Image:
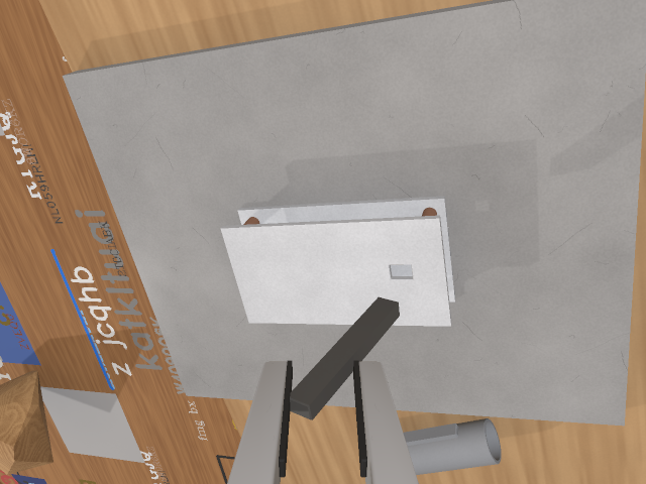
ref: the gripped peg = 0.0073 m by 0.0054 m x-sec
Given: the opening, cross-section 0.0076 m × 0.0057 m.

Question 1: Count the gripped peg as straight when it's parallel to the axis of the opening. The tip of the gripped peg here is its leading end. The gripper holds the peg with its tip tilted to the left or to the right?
The tip is tilted to the right.
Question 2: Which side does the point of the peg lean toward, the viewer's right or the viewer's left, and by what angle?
The viewer's right, 16°
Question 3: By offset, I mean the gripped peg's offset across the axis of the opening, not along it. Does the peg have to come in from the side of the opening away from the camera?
Yes
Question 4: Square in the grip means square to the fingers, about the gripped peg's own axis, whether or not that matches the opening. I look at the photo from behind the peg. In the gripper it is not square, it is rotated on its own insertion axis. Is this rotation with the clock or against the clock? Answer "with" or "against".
against
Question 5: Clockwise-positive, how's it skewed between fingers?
-10°
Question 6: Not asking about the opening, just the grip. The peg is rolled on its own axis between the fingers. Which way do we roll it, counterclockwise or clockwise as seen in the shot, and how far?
Clockwise, 10°
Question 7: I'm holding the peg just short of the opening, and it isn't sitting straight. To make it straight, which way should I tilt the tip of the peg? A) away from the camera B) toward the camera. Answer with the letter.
A
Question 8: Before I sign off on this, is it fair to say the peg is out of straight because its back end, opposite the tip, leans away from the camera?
Yes
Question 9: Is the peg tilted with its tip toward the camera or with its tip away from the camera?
It's tilted 7° with its tip toward the camera.
